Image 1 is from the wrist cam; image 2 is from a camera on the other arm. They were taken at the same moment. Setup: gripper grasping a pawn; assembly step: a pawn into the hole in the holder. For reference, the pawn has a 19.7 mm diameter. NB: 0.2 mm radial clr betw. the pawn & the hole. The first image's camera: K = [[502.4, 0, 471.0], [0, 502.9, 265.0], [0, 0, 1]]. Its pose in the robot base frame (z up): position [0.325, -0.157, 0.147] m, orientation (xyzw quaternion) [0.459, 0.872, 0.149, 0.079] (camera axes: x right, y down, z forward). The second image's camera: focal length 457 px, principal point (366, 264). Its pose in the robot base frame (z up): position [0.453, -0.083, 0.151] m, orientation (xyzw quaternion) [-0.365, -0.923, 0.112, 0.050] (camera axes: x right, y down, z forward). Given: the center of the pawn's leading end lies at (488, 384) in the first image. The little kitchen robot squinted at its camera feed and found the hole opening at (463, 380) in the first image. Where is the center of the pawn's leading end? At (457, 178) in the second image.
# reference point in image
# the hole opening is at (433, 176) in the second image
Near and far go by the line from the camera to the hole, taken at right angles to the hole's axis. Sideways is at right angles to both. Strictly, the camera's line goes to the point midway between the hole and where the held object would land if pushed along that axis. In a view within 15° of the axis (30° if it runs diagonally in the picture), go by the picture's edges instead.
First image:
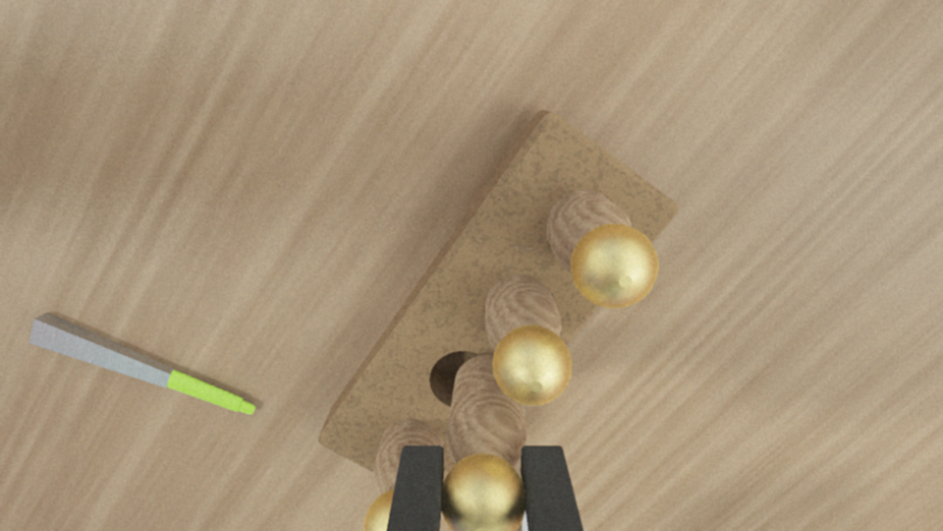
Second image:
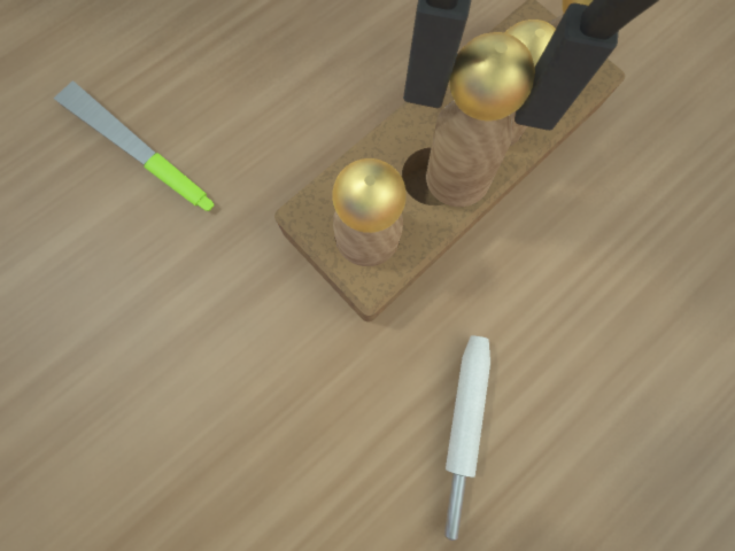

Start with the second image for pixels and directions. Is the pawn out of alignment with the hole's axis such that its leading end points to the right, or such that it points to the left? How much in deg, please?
right, 3.6°
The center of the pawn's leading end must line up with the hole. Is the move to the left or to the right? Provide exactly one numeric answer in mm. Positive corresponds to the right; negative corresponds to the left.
-7.4
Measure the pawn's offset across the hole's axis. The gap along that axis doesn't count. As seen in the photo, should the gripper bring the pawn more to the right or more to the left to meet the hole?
It should bring it more to the left.
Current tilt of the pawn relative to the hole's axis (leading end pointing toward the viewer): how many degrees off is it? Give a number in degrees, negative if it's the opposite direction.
1.7
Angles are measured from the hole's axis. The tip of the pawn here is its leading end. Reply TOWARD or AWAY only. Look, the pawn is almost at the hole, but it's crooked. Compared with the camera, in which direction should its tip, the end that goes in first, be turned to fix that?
AWAY
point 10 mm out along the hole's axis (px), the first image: (462, 400)
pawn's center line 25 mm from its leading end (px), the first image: (486, 436)
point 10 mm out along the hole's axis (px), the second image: (438, 161)
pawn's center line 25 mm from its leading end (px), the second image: (472, 132)
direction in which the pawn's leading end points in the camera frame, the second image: [0.04, 0.29, 0.96]
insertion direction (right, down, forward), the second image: [-0.01, 0.24, 0.97]
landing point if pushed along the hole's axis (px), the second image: (456, 180)
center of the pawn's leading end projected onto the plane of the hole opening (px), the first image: (488, 380)
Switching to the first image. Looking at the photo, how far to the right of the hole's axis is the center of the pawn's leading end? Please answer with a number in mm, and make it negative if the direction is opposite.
7.5
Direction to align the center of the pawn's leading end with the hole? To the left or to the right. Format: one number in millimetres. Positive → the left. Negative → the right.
7.5
